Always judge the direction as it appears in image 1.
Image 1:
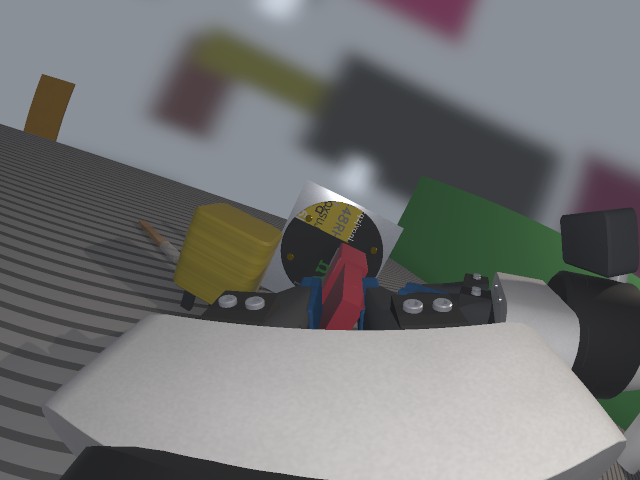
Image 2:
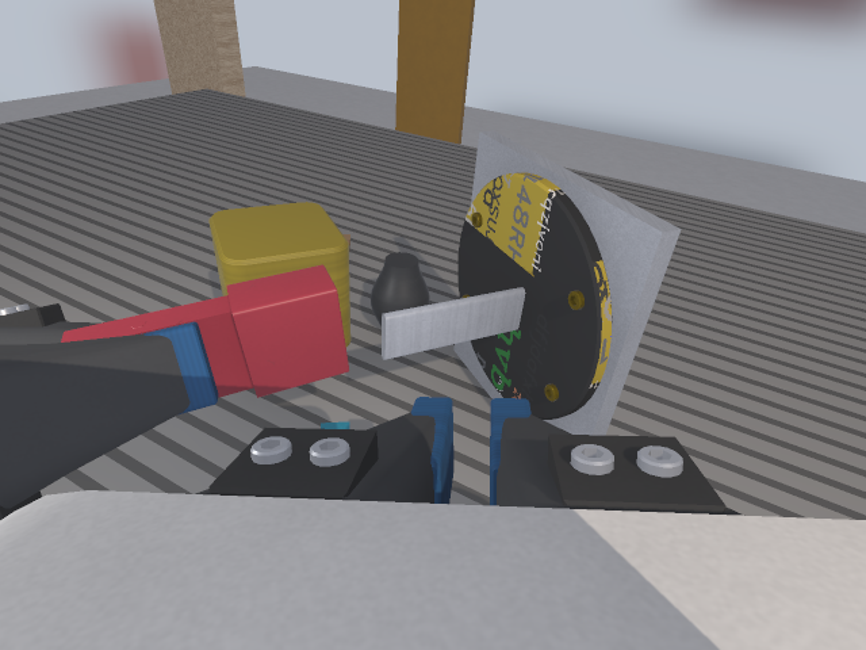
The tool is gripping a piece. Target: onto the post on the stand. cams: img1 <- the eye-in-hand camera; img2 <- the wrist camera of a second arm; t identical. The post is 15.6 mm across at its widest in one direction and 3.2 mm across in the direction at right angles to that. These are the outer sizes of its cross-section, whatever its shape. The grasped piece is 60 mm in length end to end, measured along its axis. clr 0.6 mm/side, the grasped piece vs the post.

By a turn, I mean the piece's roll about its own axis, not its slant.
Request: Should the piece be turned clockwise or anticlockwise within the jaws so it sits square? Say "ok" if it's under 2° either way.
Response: anticlockwise
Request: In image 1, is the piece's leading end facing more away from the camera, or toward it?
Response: away
